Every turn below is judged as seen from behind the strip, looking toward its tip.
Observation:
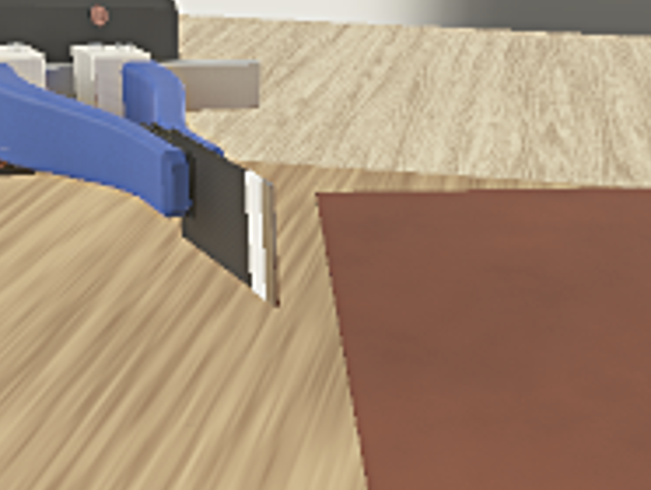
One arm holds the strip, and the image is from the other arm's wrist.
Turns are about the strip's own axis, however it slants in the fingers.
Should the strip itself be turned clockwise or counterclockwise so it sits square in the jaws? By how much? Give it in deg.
Counterclockwise, 5 degrees
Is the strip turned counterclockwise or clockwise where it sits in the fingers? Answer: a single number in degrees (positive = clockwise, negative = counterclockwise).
5
